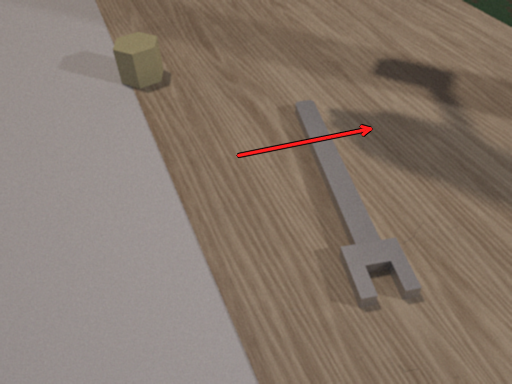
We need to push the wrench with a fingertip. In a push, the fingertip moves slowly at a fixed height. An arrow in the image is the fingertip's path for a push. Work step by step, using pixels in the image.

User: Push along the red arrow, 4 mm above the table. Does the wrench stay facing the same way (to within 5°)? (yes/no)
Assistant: Center of mass: (341, 190)
Path: (238, 155) to (370, 128)
Looking along the push, its line passes 48 mm left of the center of mass.
Pushing on the left turns it clockwise.
Answer: no
